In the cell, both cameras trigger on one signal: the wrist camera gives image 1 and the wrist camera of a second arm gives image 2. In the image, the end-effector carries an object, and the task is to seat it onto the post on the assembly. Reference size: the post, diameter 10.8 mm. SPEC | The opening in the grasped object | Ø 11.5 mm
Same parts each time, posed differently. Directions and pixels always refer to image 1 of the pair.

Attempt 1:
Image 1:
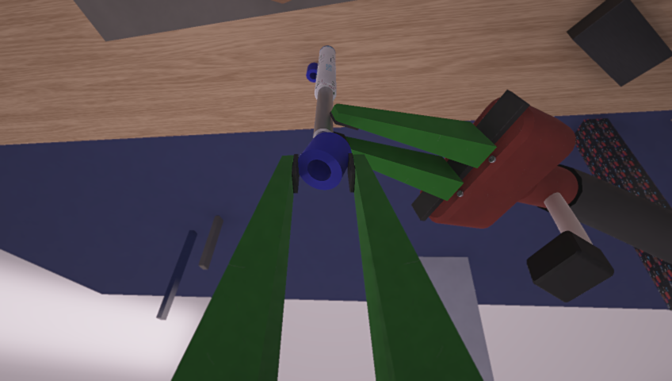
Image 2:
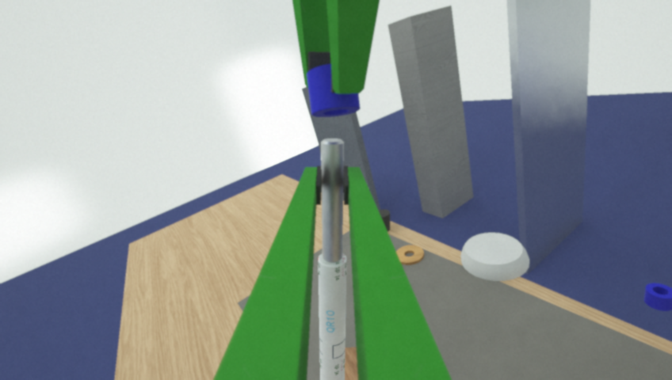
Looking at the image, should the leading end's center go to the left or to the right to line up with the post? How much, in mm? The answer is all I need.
4.2 mm left
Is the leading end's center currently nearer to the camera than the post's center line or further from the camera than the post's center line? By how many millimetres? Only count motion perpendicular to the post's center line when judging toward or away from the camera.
0.0 mm
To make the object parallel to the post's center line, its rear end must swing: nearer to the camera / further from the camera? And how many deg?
0°
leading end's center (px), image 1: (330, 151)
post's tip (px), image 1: (323, 138)
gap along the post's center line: 13.1 mm

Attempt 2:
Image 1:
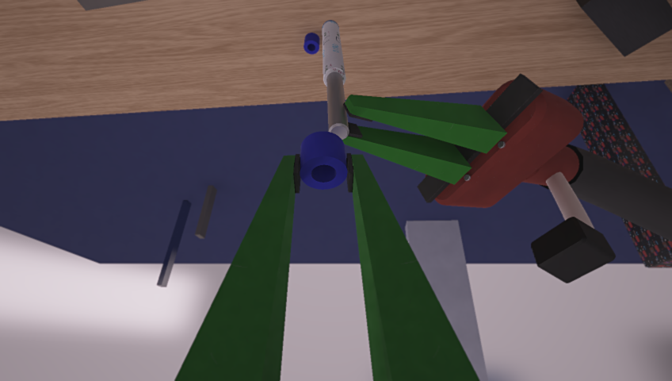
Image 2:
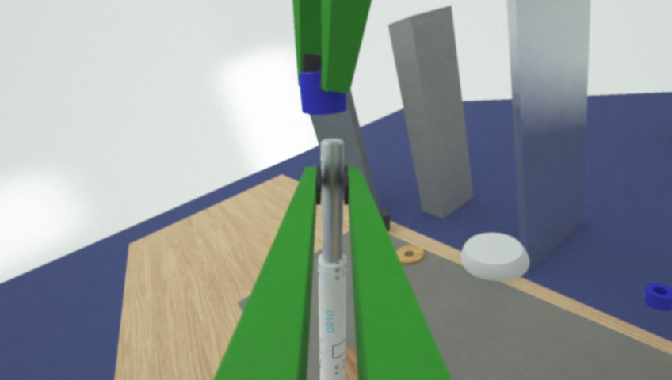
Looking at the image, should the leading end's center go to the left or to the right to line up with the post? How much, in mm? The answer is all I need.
8.6 mm right
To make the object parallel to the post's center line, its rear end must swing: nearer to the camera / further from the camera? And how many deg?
4° nearer
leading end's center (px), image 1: (322, 148)
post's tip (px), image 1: (338, 133)
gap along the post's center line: 12.6 mm

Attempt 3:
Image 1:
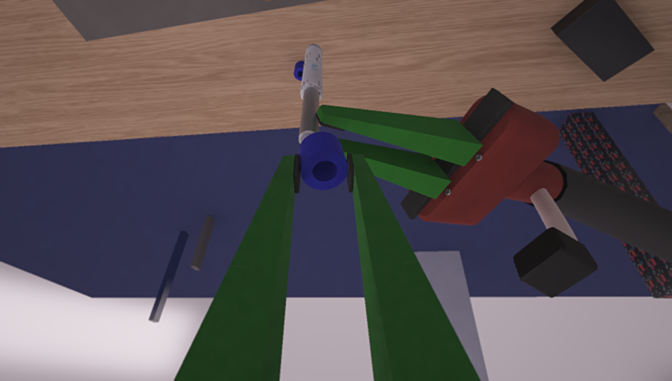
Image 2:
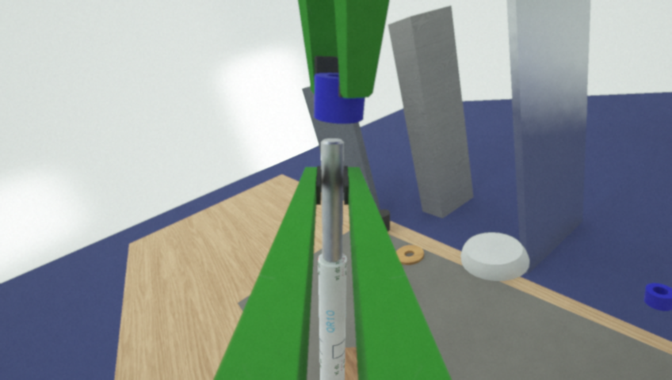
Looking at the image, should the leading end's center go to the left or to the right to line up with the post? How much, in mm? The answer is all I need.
6.1 mm left
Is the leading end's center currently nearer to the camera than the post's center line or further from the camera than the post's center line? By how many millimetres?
0.6 mm nearer
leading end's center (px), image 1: (320, 150)
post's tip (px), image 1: (308, 140)
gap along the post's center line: 10.9 mm

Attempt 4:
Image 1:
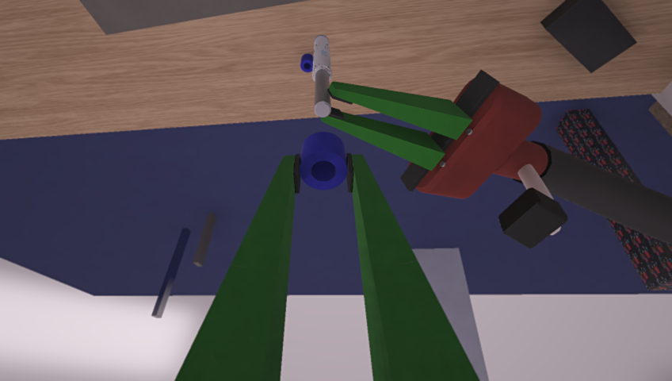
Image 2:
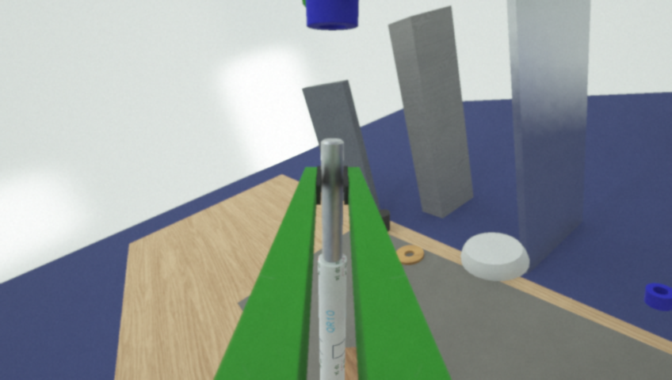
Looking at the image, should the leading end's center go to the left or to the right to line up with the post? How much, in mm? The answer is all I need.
0.0 mm
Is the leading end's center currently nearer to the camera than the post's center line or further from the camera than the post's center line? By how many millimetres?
0.0 mm
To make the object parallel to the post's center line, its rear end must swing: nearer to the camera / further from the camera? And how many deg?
0°
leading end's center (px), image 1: (323, 150)
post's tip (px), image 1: (322, 110)
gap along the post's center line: 47.7 mm

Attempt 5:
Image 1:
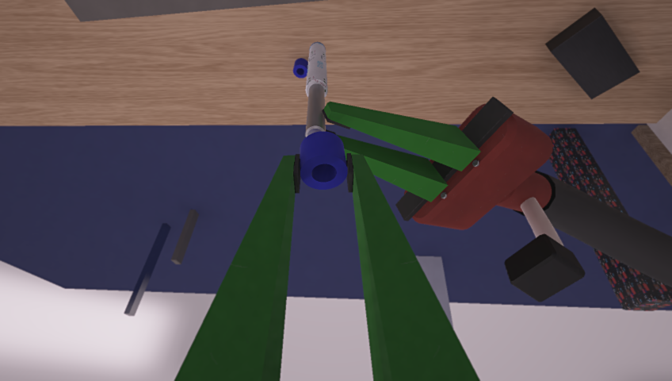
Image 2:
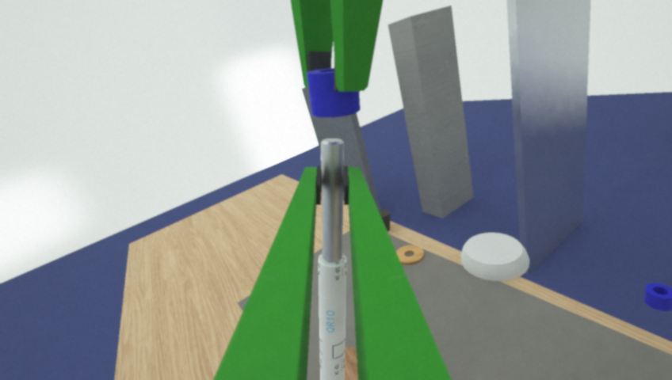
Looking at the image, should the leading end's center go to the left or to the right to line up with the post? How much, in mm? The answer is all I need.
3.3 mm left
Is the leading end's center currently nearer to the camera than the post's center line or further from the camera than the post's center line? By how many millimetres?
0.1 mm nearer
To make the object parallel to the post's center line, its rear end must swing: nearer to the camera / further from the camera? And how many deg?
8° nearer
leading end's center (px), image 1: (321, 148)
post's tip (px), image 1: (315, 135)
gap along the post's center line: 13.3 mm
